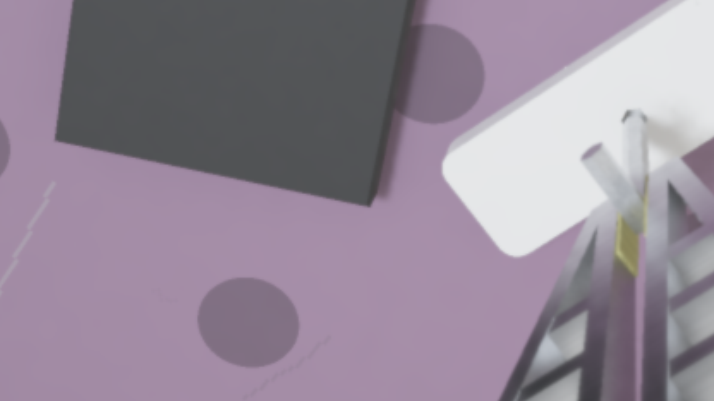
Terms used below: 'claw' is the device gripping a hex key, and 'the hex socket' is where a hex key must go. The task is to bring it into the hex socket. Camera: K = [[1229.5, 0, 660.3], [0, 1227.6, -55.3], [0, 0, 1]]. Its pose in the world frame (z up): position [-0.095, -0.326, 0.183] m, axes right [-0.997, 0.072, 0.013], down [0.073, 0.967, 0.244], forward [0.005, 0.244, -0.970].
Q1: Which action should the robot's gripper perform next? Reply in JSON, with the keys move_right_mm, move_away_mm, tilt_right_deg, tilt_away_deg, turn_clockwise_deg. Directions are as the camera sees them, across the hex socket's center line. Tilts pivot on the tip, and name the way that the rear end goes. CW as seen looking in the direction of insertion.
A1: {"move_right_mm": 0.0, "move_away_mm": 0.0, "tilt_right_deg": -1, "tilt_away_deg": 1, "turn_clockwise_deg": 0}
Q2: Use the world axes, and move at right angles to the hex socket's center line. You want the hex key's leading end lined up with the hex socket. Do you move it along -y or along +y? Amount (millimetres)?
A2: 0.0 mm
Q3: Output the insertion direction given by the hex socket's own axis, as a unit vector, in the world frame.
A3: [0.00, 0.00, -1.00]
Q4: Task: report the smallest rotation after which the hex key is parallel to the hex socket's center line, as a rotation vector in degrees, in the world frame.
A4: [-1, 1, 0]
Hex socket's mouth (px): (634, 120)
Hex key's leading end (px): (634, 126)
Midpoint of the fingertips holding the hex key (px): (642, 194)
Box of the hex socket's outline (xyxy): [621, 109, 647, 131]
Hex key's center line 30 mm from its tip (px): (637, 213)
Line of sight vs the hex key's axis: 22°
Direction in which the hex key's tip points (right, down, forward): [-0.04, -0.23, 0.97]
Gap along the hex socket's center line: 2.6 mm
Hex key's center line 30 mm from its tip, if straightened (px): (632, 216)
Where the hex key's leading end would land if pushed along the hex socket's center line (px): (634, 120)
